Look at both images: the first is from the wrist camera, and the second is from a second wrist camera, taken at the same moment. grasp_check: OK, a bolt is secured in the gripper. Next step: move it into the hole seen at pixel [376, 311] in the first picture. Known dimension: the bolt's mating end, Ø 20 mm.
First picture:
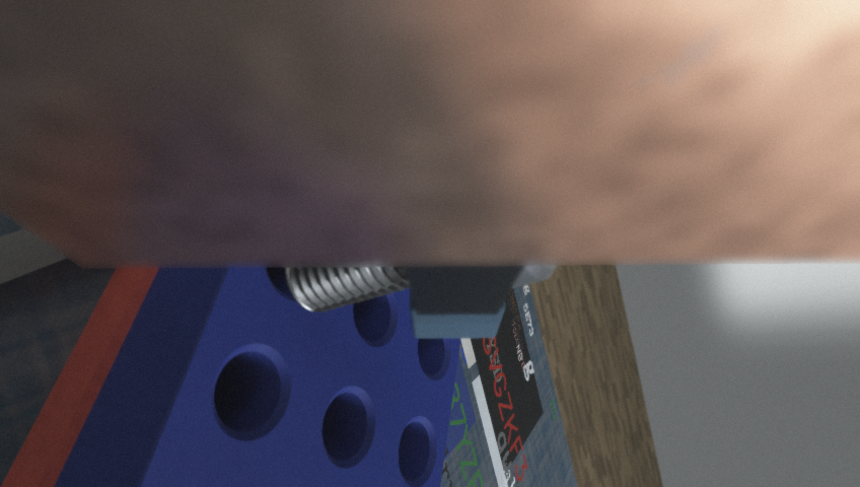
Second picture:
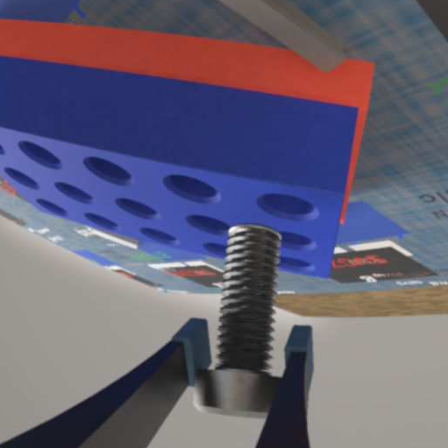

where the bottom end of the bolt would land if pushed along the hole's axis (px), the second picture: (263, 199)
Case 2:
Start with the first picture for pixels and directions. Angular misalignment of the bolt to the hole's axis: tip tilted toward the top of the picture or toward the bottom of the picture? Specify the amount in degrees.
down, 7°
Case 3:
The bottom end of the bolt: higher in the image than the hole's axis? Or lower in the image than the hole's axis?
higher
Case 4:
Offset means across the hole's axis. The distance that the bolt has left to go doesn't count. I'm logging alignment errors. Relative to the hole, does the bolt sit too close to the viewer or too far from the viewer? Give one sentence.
It sits too close to the viewer.
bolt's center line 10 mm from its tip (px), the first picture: (338, 268)
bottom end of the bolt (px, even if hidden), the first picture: (311, 277)
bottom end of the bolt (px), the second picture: (255, 232)
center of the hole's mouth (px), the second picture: (290, 241)
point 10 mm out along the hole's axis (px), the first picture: (399, 309)
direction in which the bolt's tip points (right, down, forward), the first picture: [-0.82, 0.26, 0.50]
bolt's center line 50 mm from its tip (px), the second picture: (243, 370)
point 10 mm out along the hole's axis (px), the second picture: (286, 261)
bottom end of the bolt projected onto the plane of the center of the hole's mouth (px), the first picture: (278, 282)
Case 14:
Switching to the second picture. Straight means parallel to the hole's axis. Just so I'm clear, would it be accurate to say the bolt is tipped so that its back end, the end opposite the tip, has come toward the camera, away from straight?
Yes
